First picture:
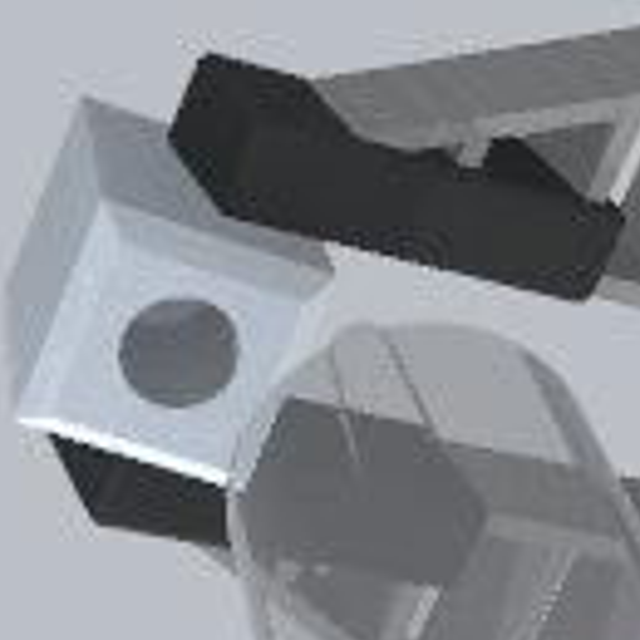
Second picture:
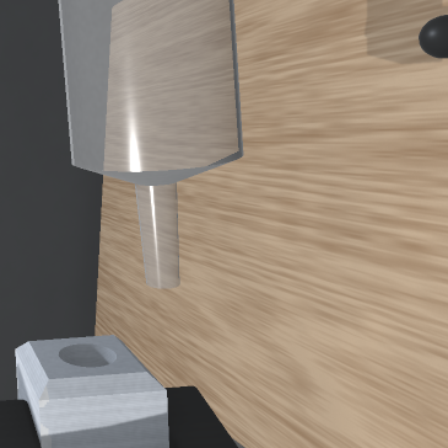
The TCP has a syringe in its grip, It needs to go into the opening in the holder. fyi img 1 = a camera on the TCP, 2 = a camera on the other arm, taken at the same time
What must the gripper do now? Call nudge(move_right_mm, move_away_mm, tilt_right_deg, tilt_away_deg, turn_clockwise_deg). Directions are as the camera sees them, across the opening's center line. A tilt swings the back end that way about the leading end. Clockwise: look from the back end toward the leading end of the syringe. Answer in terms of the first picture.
nudge(-10.4, 2.0, 1, -2, 0)
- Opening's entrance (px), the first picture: (179, 352)
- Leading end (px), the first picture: (360, 352)
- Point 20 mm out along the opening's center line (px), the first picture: (217, 506)
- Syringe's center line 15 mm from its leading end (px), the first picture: (408, 482)
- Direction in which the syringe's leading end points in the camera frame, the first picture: [-0.07, -0.35, 0.93]
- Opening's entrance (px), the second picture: (87, 355)
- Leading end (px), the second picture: (162, 283)
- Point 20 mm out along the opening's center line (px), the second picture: (80, 209)
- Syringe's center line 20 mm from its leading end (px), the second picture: (151, 124)
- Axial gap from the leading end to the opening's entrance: 11.4 mm
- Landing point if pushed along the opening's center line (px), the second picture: (166, 372)
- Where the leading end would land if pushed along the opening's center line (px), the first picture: (329, 274)
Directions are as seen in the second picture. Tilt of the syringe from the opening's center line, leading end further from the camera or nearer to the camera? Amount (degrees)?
2° further
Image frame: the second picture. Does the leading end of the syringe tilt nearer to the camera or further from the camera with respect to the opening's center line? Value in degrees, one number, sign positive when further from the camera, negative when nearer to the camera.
2
